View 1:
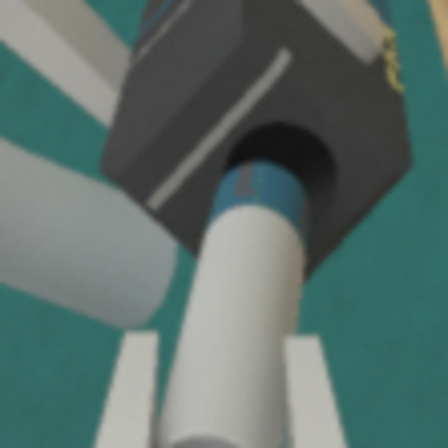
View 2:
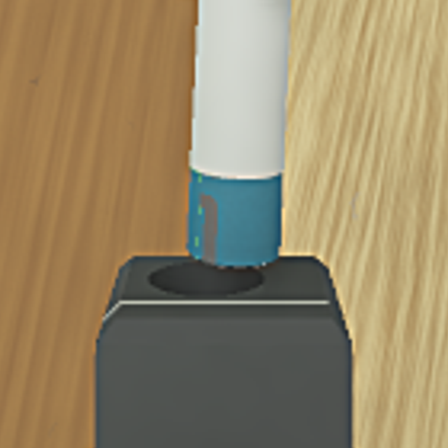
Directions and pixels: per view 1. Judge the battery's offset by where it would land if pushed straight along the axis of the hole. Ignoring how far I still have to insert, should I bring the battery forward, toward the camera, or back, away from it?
I should bring it forward.
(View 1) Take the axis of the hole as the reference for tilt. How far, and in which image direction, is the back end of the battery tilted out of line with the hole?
4° to the left
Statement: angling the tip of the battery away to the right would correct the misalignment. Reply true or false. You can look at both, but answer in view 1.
false
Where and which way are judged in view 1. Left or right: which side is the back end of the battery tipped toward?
Left
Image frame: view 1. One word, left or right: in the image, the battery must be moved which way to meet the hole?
right
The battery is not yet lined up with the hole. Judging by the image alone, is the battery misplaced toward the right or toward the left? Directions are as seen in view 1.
Toward the left
